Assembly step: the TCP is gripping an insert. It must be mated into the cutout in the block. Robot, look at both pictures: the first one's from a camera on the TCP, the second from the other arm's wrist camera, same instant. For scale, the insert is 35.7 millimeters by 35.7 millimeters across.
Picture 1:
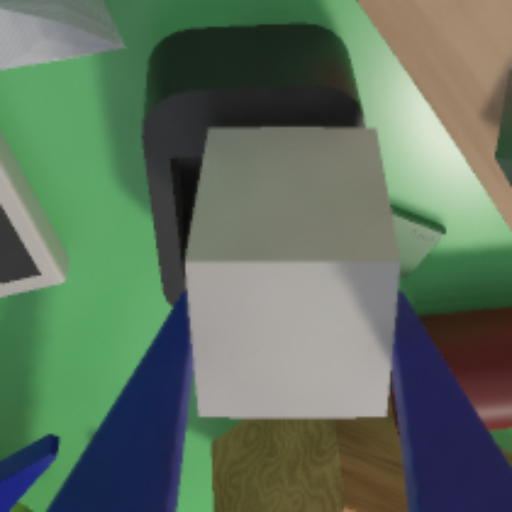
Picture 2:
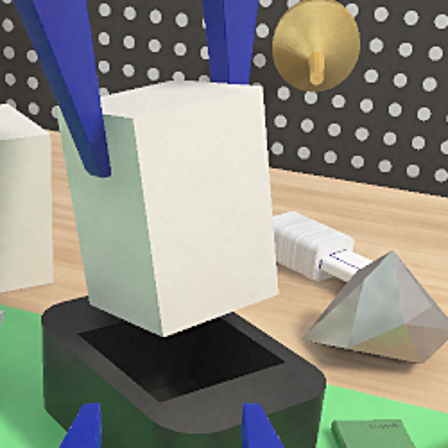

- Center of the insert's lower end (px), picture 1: [292, 199]
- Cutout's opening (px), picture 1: [257, 216]
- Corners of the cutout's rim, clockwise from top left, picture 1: [169, 158], [340, 149], [334, 268], [183, 276]
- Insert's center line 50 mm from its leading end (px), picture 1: [292, 341]
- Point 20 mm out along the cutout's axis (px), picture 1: [262, 277]
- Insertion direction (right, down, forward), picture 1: [-0.08, -0.75, 0.66]
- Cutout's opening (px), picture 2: [180, 347]
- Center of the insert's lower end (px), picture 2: [182, 299]
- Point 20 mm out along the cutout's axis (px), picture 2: [184, 275]
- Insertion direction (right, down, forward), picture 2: [-0.05, 0.83, 0.56]
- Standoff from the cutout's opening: 7 mm
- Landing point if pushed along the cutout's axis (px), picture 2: [180, 323]
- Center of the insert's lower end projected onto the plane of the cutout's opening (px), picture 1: [290, 179]
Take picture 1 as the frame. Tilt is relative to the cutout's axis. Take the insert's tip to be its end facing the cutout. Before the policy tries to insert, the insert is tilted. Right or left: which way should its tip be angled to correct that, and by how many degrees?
Left, 4 degrees
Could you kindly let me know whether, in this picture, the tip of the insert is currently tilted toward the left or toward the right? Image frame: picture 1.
The tip is tilted toward the right.
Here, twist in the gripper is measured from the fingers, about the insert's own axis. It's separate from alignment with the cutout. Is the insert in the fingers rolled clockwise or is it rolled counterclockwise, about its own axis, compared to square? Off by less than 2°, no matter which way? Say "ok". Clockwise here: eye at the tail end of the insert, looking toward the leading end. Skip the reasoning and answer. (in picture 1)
ok
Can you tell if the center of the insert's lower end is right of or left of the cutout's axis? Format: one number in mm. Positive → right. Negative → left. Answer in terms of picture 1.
8
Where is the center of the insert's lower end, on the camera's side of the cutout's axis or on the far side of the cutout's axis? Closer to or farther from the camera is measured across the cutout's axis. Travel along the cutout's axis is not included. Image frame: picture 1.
Camera's side
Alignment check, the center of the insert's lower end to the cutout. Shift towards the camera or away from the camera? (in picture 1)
Away
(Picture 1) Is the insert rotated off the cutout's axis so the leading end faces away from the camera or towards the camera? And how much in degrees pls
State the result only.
Away, 11°
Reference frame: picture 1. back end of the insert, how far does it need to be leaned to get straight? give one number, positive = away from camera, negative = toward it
+11°
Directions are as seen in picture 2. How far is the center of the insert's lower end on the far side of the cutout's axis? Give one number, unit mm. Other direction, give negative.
13
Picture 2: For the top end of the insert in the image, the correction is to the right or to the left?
right
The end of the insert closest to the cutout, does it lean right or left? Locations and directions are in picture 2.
It leans right.
